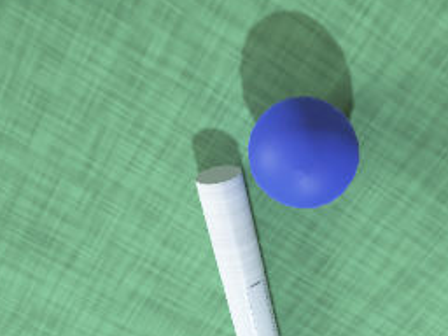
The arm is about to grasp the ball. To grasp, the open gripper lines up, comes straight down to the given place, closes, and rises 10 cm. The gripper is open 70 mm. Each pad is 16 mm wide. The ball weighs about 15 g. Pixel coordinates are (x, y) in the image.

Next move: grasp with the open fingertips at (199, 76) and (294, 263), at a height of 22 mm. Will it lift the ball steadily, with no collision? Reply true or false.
false
